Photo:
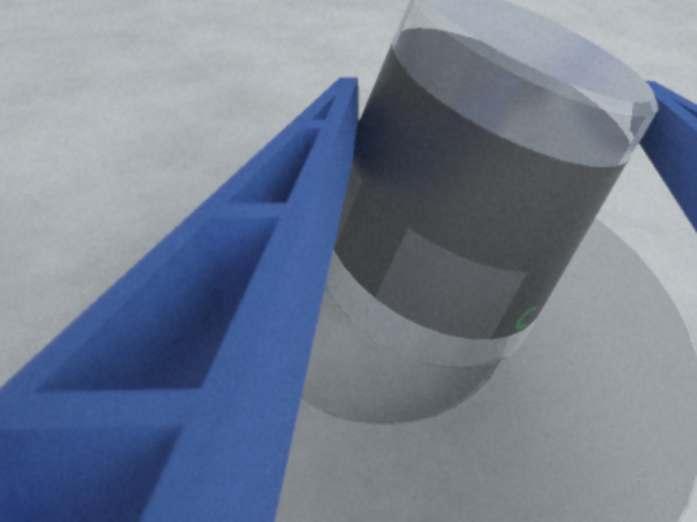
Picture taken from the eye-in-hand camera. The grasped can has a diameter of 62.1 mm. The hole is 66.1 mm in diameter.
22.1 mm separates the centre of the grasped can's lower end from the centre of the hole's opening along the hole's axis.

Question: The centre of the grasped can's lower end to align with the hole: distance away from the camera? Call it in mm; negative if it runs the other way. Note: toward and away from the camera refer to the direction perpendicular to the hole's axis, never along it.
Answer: 8.1
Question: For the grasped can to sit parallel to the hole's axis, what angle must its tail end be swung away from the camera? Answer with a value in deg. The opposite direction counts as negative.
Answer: -1
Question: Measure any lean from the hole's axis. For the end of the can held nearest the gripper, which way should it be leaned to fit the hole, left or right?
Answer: left
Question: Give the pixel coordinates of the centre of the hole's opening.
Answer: (389, 309)
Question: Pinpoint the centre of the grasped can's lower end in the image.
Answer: (422, 268)
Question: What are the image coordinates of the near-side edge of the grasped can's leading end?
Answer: (418, 360)
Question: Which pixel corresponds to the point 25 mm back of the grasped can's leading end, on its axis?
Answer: (459, 193)
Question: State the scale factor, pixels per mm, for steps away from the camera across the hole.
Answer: 2.6
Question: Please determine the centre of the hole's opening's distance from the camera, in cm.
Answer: 18.2 cm
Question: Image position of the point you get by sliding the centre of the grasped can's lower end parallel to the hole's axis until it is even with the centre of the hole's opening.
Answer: (416, 333)
